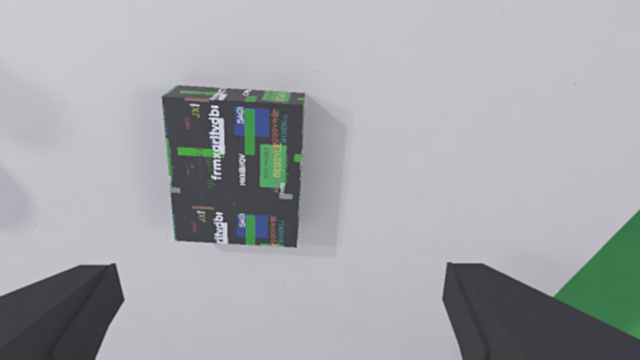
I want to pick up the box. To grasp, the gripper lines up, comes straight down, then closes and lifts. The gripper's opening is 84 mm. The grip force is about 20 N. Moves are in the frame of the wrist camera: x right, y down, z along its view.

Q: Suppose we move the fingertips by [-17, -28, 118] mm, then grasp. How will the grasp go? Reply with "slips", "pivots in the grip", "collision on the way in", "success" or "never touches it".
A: collision on the way in

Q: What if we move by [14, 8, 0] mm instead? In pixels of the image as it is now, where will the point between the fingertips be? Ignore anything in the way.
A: [335, 311]

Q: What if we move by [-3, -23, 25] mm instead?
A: [277, 188]

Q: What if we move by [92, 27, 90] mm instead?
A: [498, 295]

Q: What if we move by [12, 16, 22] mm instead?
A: [327, 315]
